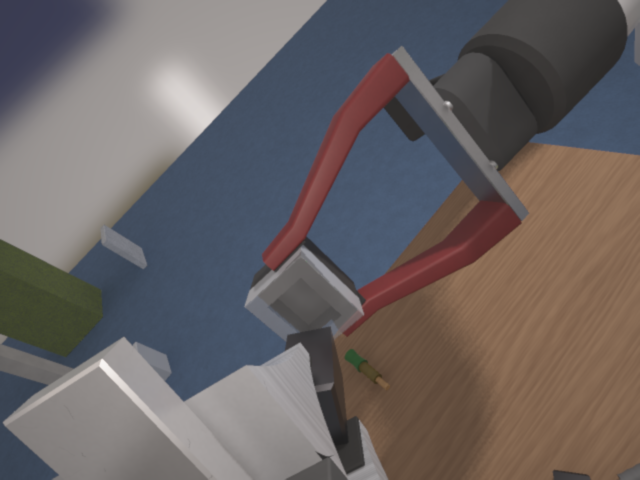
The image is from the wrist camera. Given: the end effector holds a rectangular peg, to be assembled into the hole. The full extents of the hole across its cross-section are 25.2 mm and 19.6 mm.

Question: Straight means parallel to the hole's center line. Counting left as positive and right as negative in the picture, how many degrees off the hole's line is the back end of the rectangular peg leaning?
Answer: 2.6°
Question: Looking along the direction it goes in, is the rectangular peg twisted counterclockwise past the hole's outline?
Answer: No.
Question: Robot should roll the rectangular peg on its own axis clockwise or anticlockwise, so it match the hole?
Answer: anticlockwise
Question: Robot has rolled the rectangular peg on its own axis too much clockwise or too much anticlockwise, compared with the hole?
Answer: clockwise
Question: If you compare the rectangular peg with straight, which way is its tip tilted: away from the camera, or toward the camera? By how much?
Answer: Away from the camera, 3.0 degrees
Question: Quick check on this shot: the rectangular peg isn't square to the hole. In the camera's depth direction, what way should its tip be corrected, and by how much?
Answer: Toward the camera, 3.0°
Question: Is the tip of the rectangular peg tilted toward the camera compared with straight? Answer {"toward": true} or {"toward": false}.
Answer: {"toward": false}
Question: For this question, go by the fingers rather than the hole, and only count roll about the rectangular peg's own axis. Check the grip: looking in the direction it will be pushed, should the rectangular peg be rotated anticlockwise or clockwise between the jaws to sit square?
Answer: It should be rotated anticlockwise between the jaws.
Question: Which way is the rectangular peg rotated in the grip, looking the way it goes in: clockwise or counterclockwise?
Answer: clockwise
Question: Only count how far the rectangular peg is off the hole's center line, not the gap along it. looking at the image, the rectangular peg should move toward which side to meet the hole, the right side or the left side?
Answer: the left side
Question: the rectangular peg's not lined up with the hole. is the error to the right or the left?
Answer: to the right
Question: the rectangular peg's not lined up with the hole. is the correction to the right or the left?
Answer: to the left
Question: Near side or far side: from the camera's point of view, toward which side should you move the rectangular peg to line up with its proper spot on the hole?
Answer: Near side
